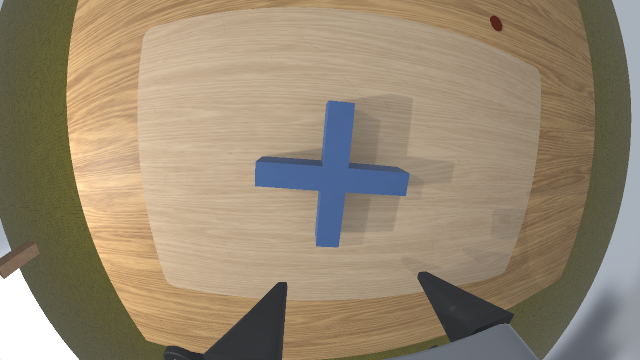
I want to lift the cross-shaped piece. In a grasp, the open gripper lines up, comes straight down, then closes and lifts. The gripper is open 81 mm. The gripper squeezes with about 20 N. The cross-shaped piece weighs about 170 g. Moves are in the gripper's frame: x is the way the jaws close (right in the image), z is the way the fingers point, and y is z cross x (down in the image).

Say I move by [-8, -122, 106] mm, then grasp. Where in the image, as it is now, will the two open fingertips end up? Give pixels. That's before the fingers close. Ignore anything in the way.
[283, 89] and [371, 89]

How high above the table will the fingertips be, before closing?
19 mm

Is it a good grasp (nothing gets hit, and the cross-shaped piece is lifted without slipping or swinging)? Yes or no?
No
